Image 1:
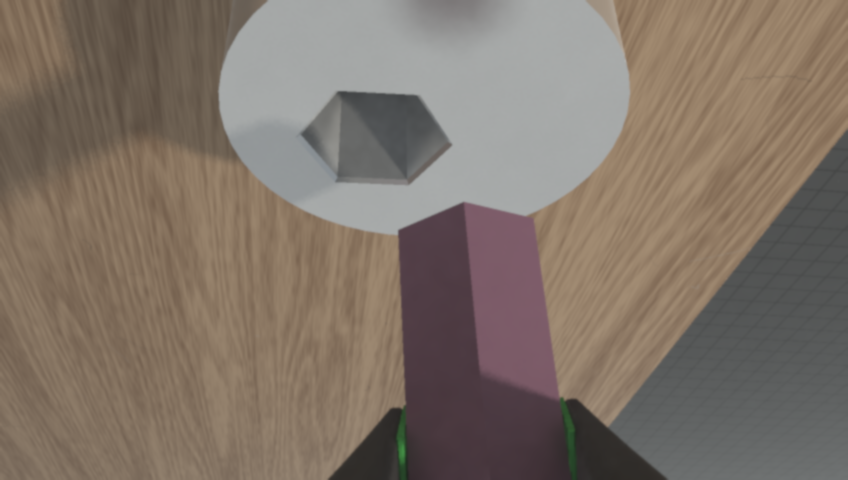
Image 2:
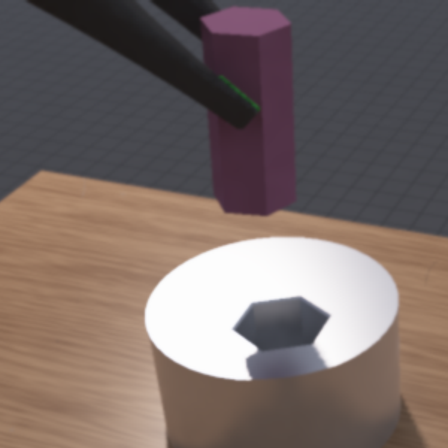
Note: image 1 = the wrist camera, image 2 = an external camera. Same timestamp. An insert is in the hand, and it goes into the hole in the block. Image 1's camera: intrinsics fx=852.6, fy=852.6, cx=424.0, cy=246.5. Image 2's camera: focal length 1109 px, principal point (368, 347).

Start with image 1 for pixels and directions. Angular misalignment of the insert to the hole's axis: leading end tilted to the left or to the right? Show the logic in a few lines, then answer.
Leading end at (467, 244)
30 mm back along its center line: (480, 385)
If it were straight, that would be at (474, 383)
The difference has a component of 5.8 px to the right
At about 5.58 px/mm, that's 5.8 / 5.58 = 1.0 mm
Its back end leans asin(1.0 / 30) = 2° that way, so its leading end points to the left
=> left

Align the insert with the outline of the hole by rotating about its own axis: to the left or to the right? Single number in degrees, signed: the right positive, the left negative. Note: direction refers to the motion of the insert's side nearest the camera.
-20

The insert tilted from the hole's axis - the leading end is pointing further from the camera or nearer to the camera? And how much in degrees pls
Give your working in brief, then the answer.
Leading end at (467, 244)
30 mm back along its center line: (480, 385)
If it were straight, that would be at (474, 383)
The difference has a component of 2.9 px further from the camera
At about 2.42 px/mm, that's 2.9 / 2.42 = 1.2 mm
Its back end leans asin(1.2 / 30) = 2° that way, so its leading end points nearer to the camera
=> 2 deg nearer

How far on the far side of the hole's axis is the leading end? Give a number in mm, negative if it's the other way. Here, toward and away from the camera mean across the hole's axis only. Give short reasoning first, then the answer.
Image 1: leading end at (467, 244), hole at (374, 141)
Image 2: leading end at (254, 197), hole at (281, 322)
Let g be the gap along the axis, d the offset away from image 1's camera, and s the offset to the right in image 1
s ≈ 19.5 mm
In image 1 it looks 19.8 mm out along the axis: 0.75 g + 0.66 d - 0.04 s = 19.8
In image 2 it looks -5.1 mm across the axis (right is positive): 0.94 d + 0.35 s = -5.1
Solving: g = 38.6 mm, d = -12.7 mm
=> -12.7
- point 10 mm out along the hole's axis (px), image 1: (374, 174)
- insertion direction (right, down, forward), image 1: [-0.02, -0.83, 0.56]
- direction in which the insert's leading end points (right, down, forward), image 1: [-0.05, -0.85, 0.53]
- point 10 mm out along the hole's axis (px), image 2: (279, 298)
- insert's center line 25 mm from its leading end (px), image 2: (251, 132)
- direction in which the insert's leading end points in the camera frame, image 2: [-0.01, 0.82, 0.57]
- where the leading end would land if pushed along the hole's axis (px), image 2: (264, 289)
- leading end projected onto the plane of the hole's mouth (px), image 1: (459, 102)

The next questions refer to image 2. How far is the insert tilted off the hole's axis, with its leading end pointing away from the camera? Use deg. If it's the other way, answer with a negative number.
-1
